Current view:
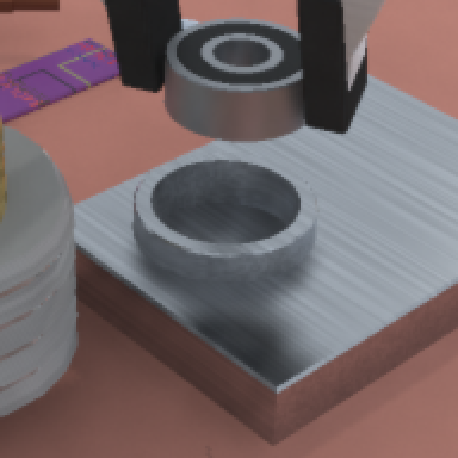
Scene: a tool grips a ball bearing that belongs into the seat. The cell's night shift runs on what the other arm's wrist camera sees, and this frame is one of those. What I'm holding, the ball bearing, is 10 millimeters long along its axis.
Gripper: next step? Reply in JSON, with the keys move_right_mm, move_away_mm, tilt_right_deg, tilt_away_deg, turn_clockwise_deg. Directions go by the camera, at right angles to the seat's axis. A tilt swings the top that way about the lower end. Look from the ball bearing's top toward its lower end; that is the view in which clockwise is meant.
{"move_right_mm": -1.9, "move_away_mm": 0.4, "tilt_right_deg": 0, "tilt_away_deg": 0, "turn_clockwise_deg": 0}

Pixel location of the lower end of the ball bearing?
(239, 102)

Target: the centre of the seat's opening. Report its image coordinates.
(225, 200)

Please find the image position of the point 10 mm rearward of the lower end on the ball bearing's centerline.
(241, 54)

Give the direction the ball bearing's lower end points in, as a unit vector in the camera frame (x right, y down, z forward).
[-0.03, 0.85, 0.53]

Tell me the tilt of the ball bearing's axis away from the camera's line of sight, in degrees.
59.9

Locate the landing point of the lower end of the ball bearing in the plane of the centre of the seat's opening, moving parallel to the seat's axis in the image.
(235, 202)

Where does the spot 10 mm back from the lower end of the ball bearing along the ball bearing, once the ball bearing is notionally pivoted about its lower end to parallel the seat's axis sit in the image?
(241, 54)
